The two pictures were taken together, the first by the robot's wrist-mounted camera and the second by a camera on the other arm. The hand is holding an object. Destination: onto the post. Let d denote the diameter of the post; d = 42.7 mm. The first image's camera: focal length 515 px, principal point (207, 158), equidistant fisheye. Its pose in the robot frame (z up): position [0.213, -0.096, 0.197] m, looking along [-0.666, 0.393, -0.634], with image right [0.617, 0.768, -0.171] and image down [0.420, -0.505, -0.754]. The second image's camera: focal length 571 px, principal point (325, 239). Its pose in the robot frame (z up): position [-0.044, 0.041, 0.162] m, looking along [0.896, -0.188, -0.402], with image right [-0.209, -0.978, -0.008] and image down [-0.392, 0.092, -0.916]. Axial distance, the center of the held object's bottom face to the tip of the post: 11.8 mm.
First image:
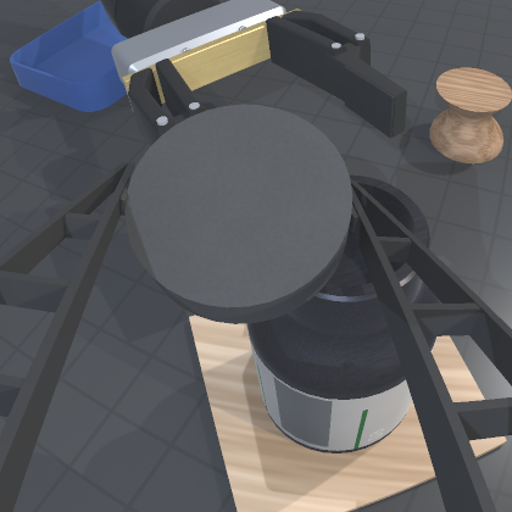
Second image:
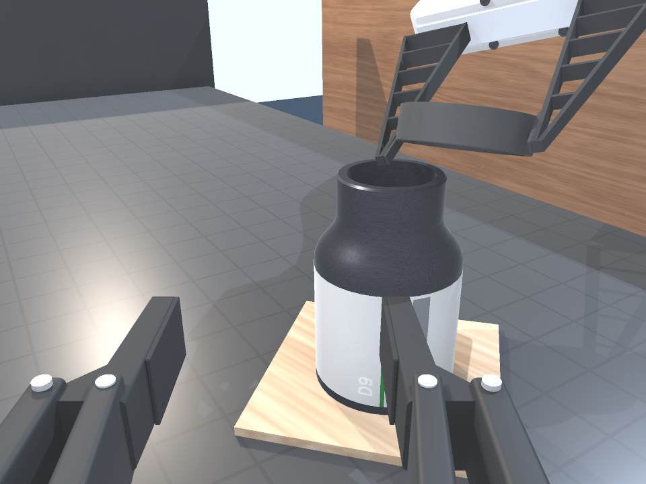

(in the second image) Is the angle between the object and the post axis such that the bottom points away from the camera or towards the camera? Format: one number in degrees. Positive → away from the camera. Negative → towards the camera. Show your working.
If it were straight, the object would be seen about 76° from end-on
It's seen about 92° from end-on
Its rear end leans 92 - 76 = 16° away from the camera, so its bottom points towards the camera
Answer: -16
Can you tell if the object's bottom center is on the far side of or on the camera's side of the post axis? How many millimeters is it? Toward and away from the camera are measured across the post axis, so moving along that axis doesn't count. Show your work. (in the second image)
The second image: bottom at (462, 148), post at (391, 172)
The first image: bottom at (242, 222), post at (348, 229)
Let g be the gap along the axis, d the offset away from the second image's camera, and s the offset to the right in the second image
s ≈ 25.8 mm
In the second image it looks 9.6 mm out along the axis: 0.96 g + 0.29 d - 0.02 s = 9.6
In the first image it looks 0.9 mm out along the axis: 0.66 g - 0.66 d - 0.37 s = 0.9
Solving: g = 11.8 mm, d = -4.1 mm
Answer: Camera's side, 4.1 mm
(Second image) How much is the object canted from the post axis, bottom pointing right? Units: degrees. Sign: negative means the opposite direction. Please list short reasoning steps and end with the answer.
Bottom at (462, 148)
10 mm back along its center line: (466, 120)
If it were straight, that would be at (464, 121)
The difference has a component of 2.4 px right
At about 2.85 px/mm, that's 2.4 / 2.85 = 0.8 mm
Its rear end leans asin(0.8 / 10) = 5° that way, so its bottom points left
Answer: -5
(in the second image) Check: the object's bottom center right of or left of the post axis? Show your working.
Bottom at (462, 148), post at (391, 172)
Gap along the axis ≈ 11.8 mm
Pushed straight on, it lands at (459, 179)
Its miss has a component of 68.8 px right
Scale that way ≈ 2.67 px/mm
Offset = 68.8 / 2.67 = 25.8 mm
Answer: Right
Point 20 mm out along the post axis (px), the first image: (349, 171)
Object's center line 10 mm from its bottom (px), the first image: (237, 202)
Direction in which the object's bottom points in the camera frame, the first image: [0.17, 0.54, 0.83]
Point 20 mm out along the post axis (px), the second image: (393, 121)
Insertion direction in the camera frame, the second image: [0.01, 0.92, 0.40]
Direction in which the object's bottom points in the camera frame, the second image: [-0.12, 0.98, 0.15]
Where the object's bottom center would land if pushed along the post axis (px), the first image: (248, 253)
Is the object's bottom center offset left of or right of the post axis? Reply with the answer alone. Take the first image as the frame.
Left
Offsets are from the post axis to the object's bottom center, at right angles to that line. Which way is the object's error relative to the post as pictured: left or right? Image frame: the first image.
Left
